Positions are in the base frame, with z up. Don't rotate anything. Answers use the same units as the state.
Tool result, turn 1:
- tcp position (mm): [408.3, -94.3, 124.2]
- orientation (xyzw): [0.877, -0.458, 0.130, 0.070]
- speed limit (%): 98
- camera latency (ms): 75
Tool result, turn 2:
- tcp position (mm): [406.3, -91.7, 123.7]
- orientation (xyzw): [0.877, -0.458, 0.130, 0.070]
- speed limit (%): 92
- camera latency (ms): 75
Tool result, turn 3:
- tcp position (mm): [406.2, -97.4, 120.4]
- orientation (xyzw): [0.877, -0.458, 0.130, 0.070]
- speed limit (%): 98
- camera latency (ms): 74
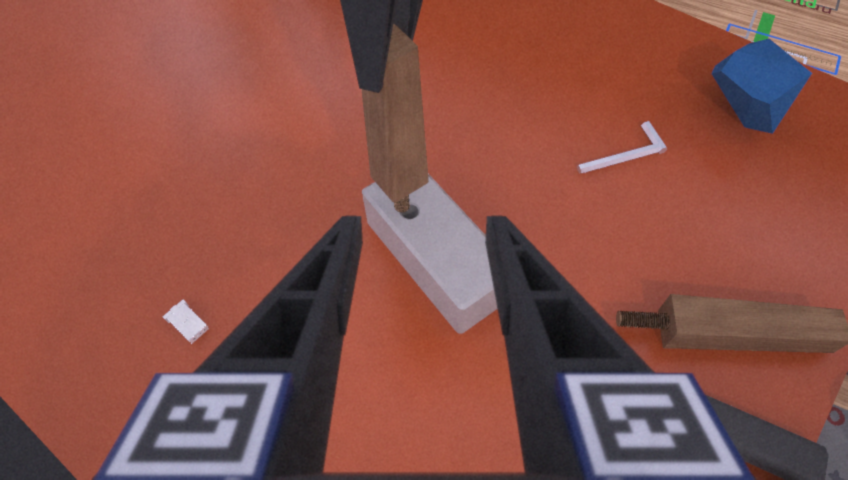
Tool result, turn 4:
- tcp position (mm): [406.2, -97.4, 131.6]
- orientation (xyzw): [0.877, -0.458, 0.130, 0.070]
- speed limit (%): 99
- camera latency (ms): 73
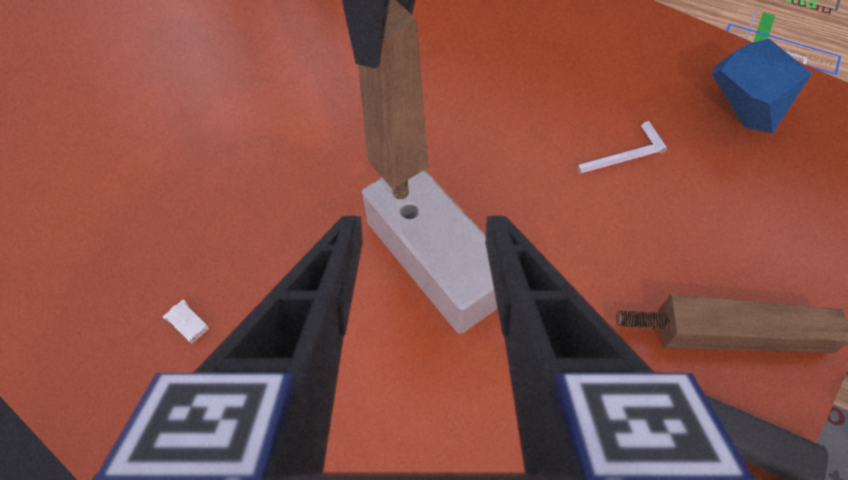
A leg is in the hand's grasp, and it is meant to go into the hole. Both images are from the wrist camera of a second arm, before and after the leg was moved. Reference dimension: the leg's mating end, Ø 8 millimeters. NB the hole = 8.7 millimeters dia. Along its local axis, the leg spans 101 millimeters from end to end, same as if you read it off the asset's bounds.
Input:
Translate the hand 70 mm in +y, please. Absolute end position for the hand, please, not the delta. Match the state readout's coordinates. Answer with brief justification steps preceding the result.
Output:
Now at [406.2, -97.4, 131.6]
Move by [0.0, 70.0, 0.0]
x: 406.2 + 0.0 = 406.2
y: -97.4 + 70.0 = -27.4
z: 131.6 + 0.0 = 131.6
So: [406.2, -27.4, 131.6]
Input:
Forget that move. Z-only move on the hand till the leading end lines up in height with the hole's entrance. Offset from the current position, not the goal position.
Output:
[0.0, 0.0, -11.4]
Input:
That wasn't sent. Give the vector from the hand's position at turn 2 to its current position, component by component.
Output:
[-0.1, -5.7, 7.9]
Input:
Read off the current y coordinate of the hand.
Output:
-97.4
